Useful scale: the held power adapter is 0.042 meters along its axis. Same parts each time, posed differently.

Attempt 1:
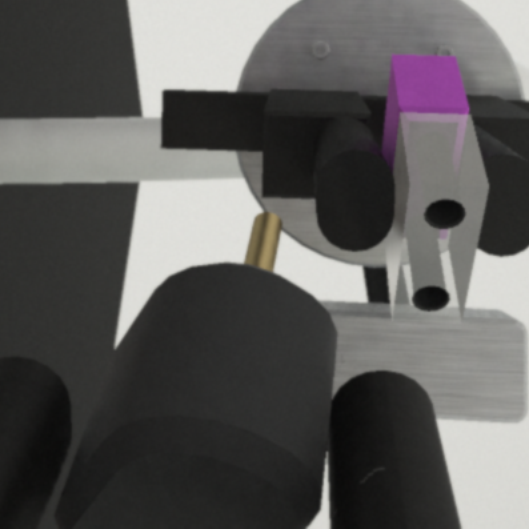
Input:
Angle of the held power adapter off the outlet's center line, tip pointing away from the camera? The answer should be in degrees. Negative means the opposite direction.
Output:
0
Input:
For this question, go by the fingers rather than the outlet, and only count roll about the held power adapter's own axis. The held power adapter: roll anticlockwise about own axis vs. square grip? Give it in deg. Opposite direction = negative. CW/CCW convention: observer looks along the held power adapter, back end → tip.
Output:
-26
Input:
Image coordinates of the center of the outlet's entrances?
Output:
(437, 258)
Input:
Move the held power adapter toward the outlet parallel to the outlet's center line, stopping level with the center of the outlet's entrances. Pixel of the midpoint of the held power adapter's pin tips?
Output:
(242, 249)
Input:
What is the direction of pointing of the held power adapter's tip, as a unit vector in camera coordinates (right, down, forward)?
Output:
[0.14, -0.54, 0.83]

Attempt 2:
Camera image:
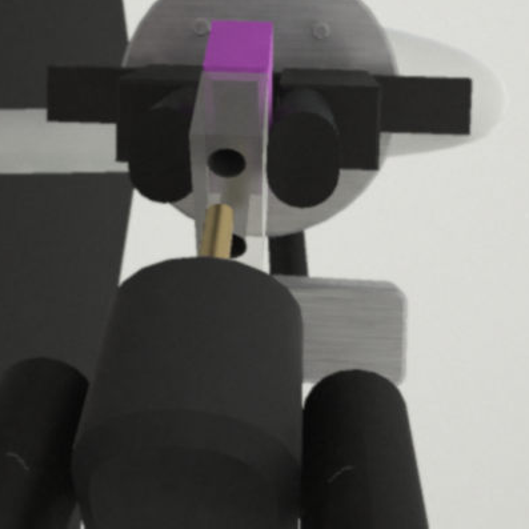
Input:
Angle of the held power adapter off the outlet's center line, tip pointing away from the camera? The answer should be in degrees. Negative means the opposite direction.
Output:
0
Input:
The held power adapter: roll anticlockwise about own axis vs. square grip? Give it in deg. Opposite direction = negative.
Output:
0
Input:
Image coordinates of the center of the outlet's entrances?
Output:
(228, 206)
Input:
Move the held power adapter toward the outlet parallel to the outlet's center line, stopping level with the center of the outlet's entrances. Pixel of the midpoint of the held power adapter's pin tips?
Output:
(228, 206)
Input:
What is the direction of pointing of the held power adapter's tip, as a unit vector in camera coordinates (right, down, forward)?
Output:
[0.03, -0.54, 0.84]
